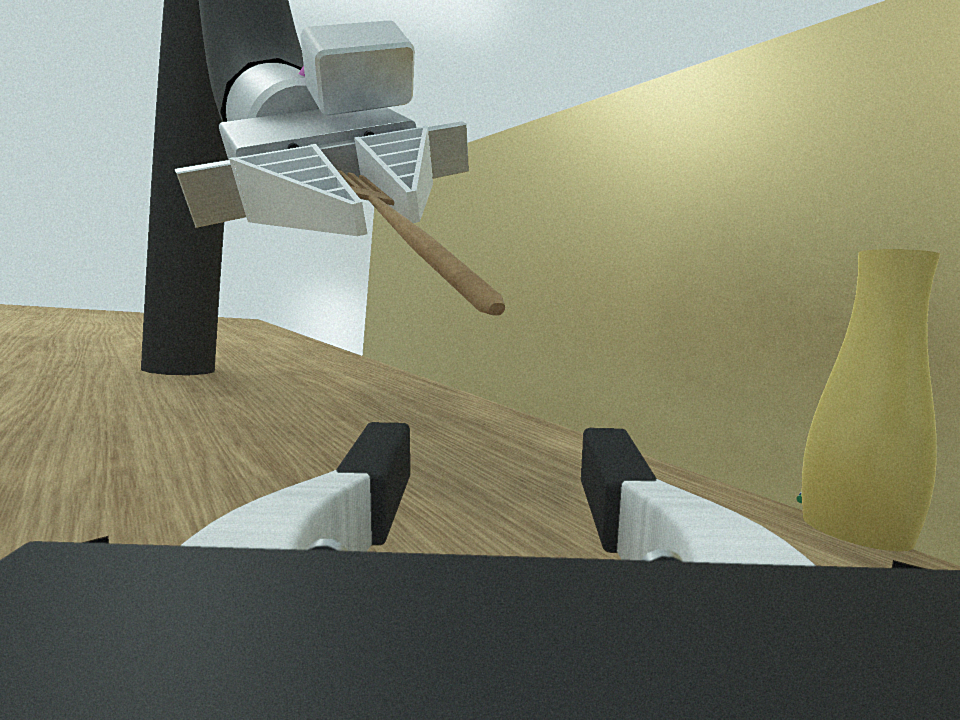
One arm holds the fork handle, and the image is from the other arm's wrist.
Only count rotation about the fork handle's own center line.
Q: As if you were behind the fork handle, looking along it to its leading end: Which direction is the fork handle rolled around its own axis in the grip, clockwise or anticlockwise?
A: anticlockwise

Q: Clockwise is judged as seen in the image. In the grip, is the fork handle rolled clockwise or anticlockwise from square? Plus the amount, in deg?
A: 23 deg clockwise

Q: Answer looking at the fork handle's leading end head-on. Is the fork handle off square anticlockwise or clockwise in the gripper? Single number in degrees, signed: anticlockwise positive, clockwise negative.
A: -23

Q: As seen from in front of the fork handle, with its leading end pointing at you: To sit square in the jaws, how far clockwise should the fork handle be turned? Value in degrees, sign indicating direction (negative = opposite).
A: -23

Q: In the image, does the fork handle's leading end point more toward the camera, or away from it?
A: toward
